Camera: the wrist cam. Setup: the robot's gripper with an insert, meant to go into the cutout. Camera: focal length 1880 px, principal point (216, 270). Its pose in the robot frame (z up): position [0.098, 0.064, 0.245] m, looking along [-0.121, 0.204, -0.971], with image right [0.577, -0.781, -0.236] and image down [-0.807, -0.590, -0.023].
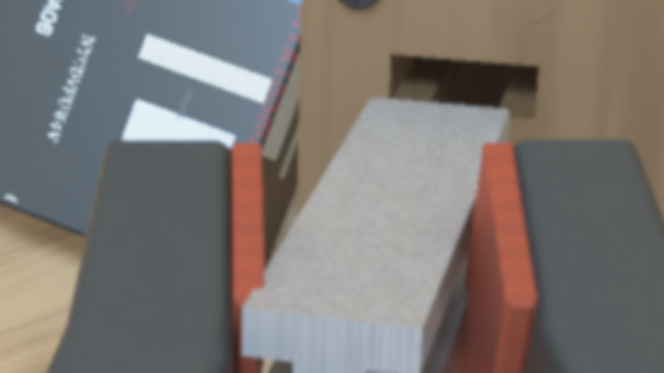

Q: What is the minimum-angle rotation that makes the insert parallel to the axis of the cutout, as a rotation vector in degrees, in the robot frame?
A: [0, 0, 0]
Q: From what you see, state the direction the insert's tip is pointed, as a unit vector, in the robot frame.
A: [0.37, 0.21, -0.91]
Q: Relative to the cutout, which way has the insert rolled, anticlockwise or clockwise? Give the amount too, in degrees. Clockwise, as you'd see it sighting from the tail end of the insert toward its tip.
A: 0°
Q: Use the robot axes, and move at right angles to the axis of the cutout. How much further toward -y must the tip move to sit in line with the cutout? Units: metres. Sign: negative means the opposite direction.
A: 0.0005
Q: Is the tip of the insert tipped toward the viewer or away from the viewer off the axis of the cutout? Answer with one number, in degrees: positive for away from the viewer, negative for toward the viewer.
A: 0
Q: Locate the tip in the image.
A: (436, 168)
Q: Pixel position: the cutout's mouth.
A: (460, 130)
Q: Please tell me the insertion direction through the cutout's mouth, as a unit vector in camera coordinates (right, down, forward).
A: [0.26, -0.40, 0.88]
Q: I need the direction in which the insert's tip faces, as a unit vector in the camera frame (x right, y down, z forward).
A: [0.27, -0.40, 0.88]
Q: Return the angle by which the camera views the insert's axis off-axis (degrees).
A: 23°
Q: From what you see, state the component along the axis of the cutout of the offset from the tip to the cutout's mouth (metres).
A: 0.0105 m
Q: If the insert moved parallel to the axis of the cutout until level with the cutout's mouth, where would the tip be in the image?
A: (454, 129)
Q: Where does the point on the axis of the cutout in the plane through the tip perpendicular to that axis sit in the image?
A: (442, 169)
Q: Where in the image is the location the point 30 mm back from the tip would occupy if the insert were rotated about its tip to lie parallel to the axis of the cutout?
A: (372, 309)
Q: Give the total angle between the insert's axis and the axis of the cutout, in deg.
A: 0°
